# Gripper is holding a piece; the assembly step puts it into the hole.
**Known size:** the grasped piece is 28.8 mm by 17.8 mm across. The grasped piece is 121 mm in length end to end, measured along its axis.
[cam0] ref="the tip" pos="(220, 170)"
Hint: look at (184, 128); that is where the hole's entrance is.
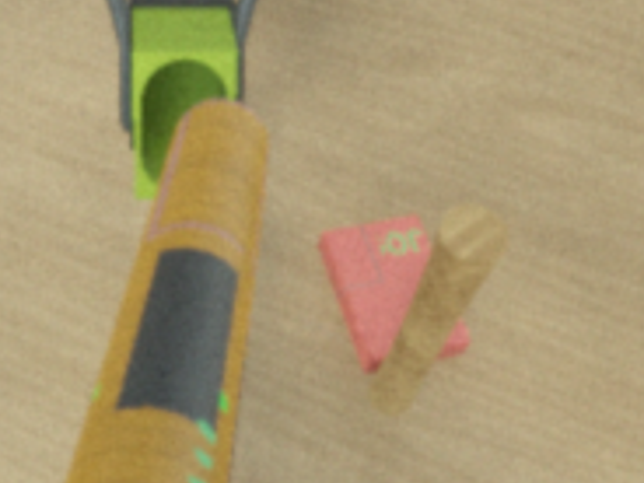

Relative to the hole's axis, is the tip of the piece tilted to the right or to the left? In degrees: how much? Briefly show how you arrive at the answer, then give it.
Tip at (220, 170)
50 mm back along its center line: (192, 300)
If it were straight, that would be at (238, 303)
The difference has a component of 45.8 px to the left
At about 6.54 px/mm, that's 45.8 / 6.54 = 7.0 mm
Its back end leans asin(7.0 / 50) = 8° that way, so its tip points to the right
So: Right, 8 deg

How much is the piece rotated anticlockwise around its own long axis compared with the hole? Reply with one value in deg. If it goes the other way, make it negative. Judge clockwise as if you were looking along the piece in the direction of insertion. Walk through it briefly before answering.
Across its tip, its midline runs from (179, 168) to (260, 173)
Matched to the hole, that would run from (179, 168) to (260, 172)
So it's rolled about 1° clockwise
So: -1

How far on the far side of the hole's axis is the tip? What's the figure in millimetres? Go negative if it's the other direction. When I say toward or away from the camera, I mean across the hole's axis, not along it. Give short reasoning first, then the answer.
Tip at (220, 170), hole at (184, 128)
Gap along the axis ≈ 21.0 mm
Pushed straight in, it lands at (214, 129)
Its miss has a component of 4.4 px further from the camera
Scale that way ≈ 4.67 px/mm
Offset = 4.4 / 4.67 = 0.9 mm
So: 0.9

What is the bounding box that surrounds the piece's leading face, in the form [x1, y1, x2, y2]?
[178, 104, 262, 233]

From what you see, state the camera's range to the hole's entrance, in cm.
23.5 cm
